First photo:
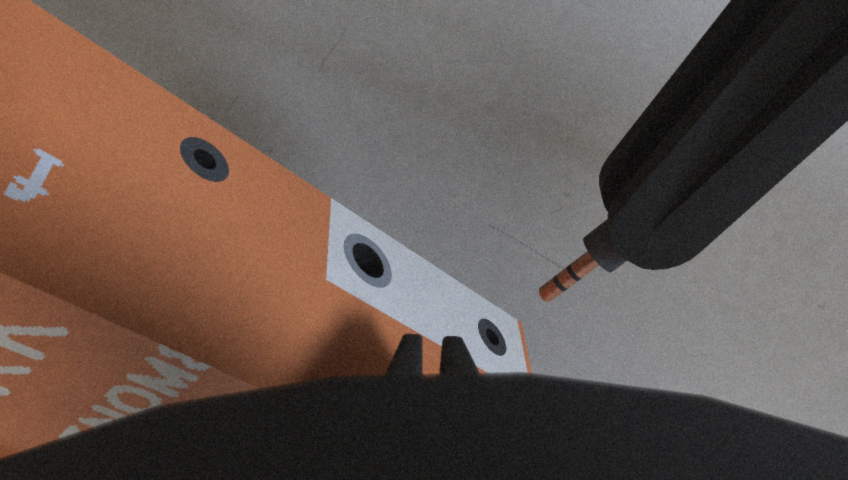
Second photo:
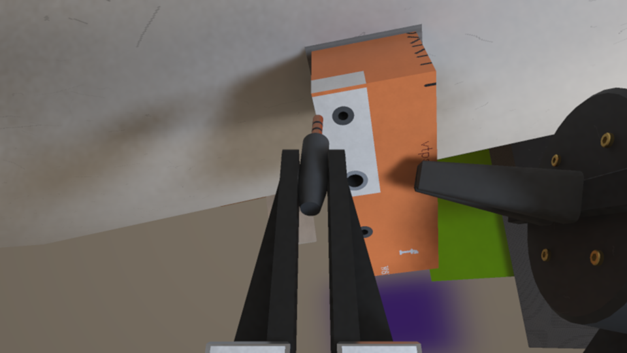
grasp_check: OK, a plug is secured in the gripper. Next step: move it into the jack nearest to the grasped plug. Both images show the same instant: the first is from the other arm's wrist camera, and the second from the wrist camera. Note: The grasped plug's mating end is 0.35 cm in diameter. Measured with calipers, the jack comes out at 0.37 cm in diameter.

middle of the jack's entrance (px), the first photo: (492,337)
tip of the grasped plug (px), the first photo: (542,296)
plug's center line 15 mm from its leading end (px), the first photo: (602,251)
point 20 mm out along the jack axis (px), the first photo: (576,283)
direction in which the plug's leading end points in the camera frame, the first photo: [-0.67, 0.60, 0.43]
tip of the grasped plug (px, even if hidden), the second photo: (318,118)
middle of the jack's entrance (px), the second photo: (343,115)
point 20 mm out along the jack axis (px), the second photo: (346,148)
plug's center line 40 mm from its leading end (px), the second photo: (310,203)
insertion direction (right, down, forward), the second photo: [0.00, -0.64, 0.77]
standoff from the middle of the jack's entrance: 9.1 mm
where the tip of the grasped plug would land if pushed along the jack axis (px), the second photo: (317,104)
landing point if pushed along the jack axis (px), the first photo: (508,318)

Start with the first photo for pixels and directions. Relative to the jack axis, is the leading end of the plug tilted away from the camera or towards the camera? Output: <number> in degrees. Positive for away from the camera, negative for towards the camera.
-1

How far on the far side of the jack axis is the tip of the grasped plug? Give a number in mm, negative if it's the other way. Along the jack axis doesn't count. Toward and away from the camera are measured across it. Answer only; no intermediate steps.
10.2

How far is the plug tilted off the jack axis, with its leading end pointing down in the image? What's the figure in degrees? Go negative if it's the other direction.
4
